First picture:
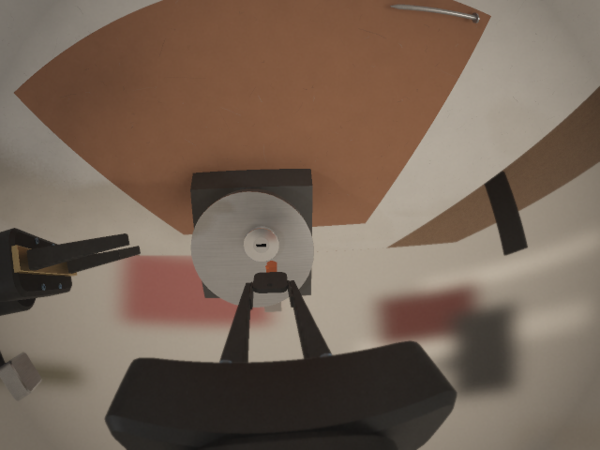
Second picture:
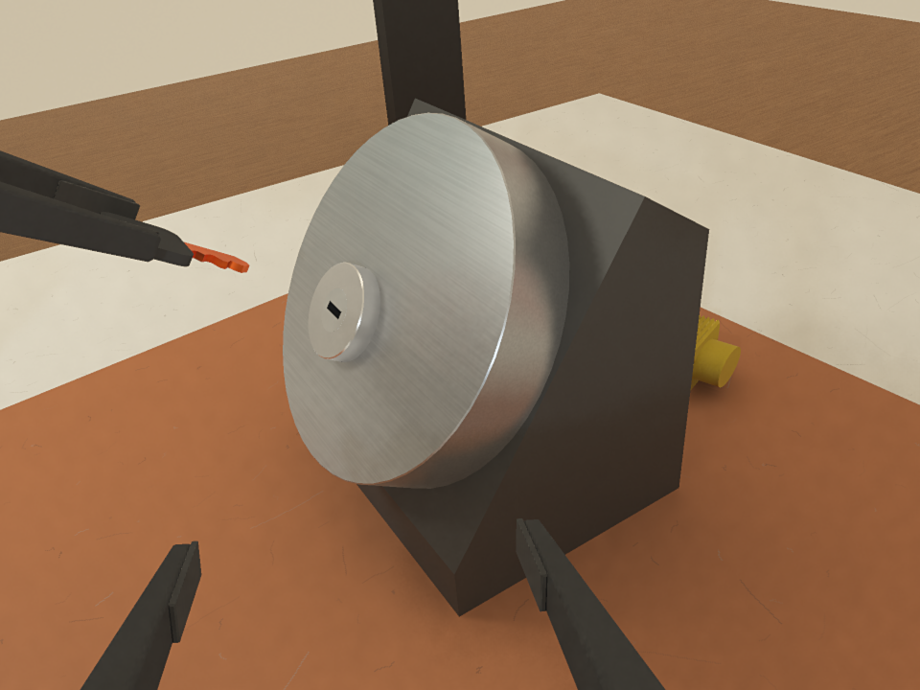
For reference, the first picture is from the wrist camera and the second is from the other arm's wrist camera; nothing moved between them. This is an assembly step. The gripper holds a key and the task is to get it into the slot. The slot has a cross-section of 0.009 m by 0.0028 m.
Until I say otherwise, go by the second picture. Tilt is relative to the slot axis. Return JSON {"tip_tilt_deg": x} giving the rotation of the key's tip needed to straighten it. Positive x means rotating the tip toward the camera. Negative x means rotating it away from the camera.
{"tip_tilt_deg": 2}
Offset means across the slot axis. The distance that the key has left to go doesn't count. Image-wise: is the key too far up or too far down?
Too far up
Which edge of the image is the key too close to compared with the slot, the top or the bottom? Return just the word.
top
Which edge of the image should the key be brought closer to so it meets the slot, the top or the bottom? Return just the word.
bottom
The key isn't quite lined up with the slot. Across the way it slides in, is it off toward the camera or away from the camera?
away
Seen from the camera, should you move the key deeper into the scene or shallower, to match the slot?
Shallower
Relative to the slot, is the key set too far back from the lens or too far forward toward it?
Too far back from the lens, 8 mm.
